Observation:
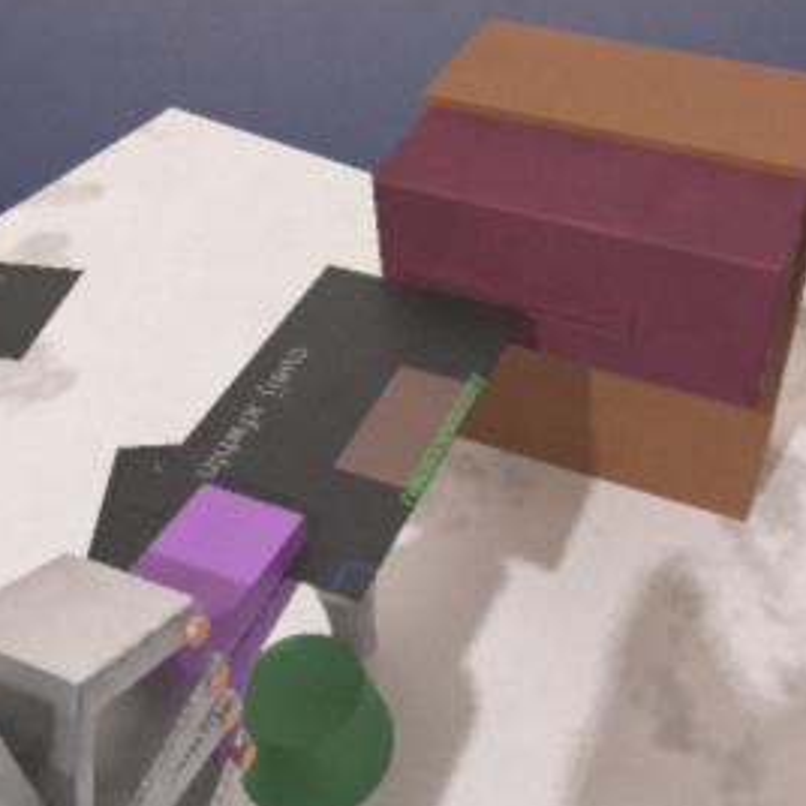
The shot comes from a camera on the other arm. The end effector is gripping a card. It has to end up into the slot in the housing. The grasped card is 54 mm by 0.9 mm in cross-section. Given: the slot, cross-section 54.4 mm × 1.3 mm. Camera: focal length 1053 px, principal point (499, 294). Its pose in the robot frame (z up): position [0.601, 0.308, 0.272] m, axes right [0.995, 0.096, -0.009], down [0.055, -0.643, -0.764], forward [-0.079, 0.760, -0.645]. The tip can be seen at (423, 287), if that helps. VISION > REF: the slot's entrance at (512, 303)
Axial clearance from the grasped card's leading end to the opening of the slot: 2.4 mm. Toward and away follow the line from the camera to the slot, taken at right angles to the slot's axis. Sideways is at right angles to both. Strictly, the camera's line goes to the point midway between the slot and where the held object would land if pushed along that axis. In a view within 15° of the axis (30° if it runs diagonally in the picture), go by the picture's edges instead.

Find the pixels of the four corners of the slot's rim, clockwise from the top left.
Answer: (415, 277), (615, 327), (614, 331), (415, 281)
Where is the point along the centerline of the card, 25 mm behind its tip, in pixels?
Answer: (378, 352)
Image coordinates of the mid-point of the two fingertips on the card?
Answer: (259, 522)
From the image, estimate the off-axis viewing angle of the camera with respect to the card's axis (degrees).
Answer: 47.7
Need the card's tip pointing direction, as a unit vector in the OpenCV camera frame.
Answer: [0.37, -0.61, 0.70]
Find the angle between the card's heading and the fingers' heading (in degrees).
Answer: 0.9
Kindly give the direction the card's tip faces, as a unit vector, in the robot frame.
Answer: [0.28, 0.96, 0.02]
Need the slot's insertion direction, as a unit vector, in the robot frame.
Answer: [0.28, 0.96, 0.00]
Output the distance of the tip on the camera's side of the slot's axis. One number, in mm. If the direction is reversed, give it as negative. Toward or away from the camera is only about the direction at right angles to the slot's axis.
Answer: -10
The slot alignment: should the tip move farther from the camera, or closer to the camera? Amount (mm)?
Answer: 10 mm closer
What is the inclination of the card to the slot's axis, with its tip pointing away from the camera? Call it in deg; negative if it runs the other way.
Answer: -0.8
